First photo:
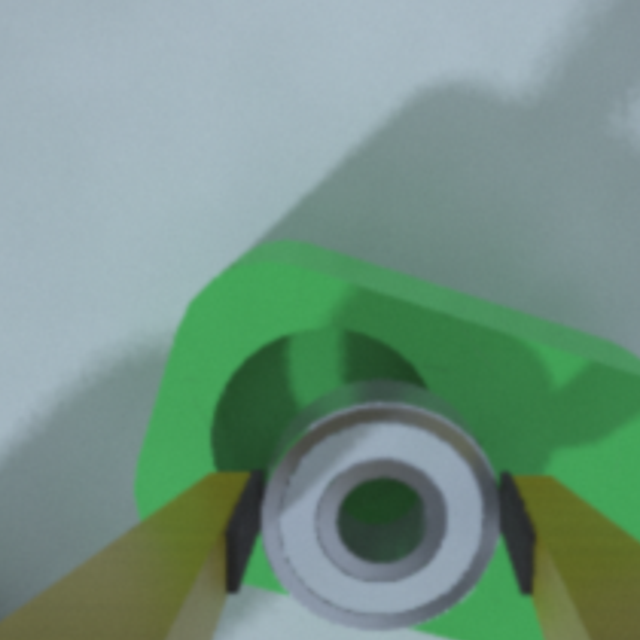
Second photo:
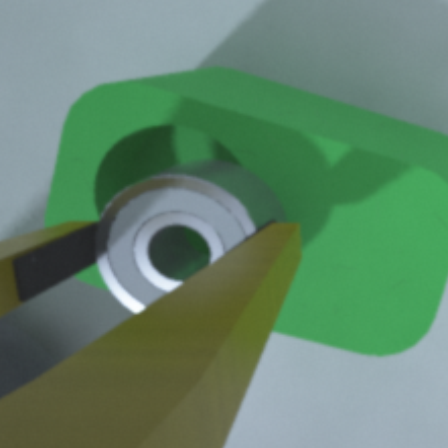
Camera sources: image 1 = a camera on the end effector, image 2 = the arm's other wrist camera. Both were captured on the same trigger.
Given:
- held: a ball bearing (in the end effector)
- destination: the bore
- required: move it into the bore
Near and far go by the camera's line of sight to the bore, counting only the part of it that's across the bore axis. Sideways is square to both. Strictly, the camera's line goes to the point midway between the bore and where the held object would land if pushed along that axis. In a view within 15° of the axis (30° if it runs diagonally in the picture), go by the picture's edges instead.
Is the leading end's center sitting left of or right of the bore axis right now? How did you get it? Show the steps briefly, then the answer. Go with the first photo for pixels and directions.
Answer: Leading end at [378, 485], bore at [326, 440]
Gap along the axis ≈ 0.2 mm
Pushed straight in, it lands at [378, 485]
Its miss has a component of 50.6 px right
Scale that way ≈ 7.67 px/mm
Offset = 50.6 / 7.67 = 6.6 mm
Answer: Right
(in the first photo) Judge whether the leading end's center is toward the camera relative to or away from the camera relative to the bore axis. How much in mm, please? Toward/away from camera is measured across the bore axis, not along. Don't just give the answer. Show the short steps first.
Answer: The first photo: leading end at [378, 485], bore at [326, 440]
The second photo: leading end at [213, 229], bore at [174, 199]
Let g be the gap along the axis, d the offset away from the first photo's camera, and s the offset to the right in the first photo
s ≈ 6.6 mm
In the first photo it looks 5.5 mm out along the axis: 0.33 g + 0.94 d - 0.09 s = 5.5
In the second photo it looks -2.3 mm out along the axis: 0.59 g + 0.36 d - 0.72 s = -2.3
Solving: g = 0.3 mm, d = 6.4 mm
Answer: Away, 6.4 mm
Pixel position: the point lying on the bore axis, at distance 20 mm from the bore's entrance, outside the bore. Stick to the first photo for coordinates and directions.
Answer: [322, 503]
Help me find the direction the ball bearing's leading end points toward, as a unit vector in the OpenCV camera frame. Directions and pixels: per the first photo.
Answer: [-0.06, -0.17, 0.98]
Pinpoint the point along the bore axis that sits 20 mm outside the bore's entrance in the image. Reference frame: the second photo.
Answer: [94, 241]
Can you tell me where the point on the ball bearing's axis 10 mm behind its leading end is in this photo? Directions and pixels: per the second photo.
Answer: [181, 251]
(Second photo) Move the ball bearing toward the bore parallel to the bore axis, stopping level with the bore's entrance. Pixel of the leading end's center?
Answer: [213, 229]
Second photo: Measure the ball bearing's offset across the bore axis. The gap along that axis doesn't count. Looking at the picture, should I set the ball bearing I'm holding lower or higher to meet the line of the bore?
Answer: higher
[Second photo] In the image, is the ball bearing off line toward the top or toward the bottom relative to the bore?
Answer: Toward the bottom
